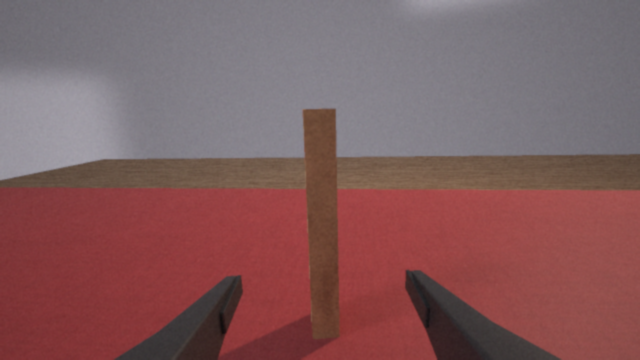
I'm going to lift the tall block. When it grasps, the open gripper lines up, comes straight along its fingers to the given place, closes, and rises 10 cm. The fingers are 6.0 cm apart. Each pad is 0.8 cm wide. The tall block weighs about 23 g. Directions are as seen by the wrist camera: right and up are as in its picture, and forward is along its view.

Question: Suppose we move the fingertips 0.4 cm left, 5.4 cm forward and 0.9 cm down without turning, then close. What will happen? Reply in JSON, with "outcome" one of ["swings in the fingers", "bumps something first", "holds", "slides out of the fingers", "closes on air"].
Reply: {"outcome": "holds"}
